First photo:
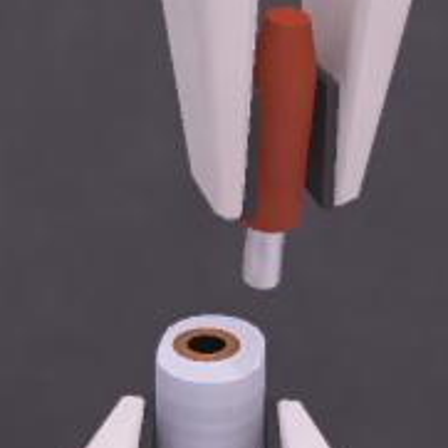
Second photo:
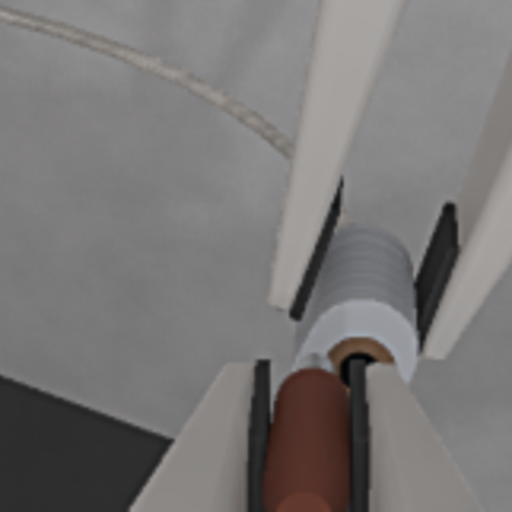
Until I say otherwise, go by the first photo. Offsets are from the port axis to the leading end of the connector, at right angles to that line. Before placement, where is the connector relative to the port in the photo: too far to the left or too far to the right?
It's too far to the right.

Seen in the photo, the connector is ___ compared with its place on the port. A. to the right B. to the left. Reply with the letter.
A

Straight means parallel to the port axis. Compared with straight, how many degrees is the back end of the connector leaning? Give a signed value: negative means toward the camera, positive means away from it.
-13°

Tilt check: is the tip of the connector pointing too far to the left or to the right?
left

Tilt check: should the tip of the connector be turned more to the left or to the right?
right

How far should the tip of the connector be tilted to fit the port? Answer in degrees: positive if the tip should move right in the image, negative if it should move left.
+4°

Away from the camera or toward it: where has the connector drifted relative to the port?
Toward it

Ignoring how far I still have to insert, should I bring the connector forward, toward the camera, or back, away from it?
I should bring it back.
